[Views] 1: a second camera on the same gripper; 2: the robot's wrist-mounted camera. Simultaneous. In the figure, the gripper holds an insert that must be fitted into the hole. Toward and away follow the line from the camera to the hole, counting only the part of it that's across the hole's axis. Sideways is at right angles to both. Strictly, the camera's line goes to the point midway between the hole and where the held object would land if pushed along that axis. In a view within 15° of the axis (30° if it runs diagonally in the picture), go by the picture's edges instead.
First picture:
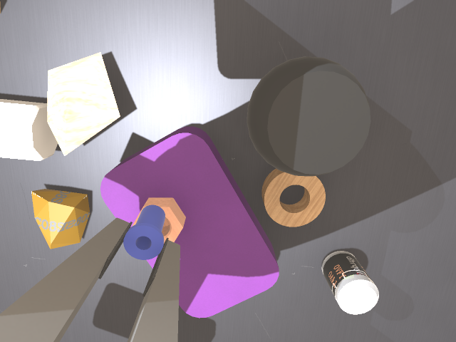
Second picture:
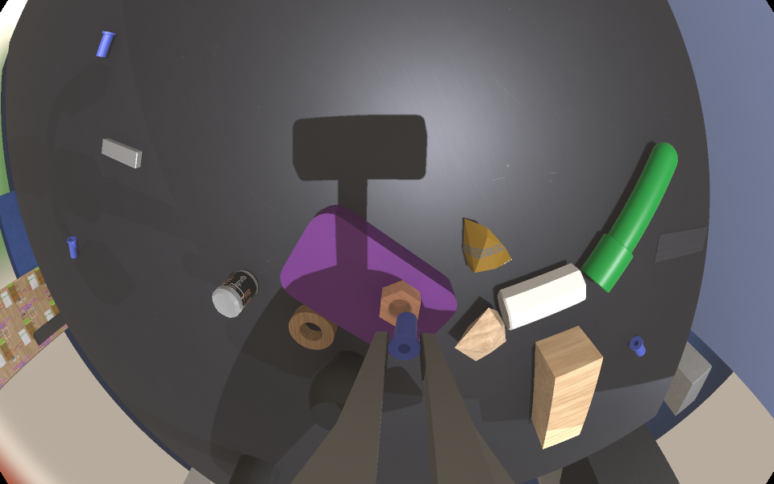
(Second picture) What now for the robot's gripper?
Swing the insert's rear end 4° right, pivoting on its tip. Move the insert 3.7 mm left and 5.5 mm closer to the camera. Then guide it straight in.

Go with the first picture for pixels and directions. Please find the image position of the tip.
(152, 216)

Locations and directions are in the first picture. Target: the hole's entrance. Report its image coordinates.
(157, 227)

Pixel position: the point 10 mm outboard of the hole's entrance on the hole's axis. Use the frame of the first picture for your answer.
(152, 238)

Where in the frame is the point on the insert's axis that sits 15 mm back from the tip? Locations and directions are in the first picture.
(147, 233)

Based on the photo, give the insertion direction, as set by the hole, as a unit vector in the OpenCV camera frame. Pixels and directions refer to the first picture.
[-0.02, -0.29, 0.96]

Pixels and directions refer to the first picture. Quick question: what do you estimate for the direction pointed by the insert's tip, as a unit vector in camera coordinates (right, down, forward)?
[-0.08, -0.31, 0.95]

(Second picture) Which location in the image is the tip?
(406, 320)

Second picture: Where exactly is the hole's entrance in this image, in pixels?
(399, 309)

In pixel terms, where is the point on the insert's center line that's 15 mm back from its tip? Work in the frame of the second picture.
(405, 338)

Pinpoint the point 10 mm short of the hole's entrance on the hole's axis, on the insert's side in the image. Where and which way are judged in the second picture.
(399, 321)

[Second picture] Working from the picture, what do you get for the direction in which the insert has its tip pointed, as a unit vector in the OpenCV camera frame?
[0.11, -0.34, 0.93]

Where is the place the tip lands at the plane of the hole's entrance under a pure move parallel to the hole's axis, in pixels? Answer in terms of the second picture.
(406, 318)

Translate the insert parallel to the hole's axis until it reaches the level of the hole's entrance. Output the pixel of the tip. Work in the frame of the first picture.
(153, 214)

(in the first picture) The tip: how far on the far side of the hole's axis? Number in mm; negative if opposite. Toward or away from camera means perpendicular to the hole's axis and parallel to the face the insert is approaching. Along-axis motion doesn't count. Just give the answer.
-5.3

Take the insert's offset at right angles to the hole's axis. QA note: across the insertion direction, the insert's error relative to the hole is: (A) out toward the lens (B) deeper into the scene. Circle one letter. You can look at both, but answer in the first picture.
A
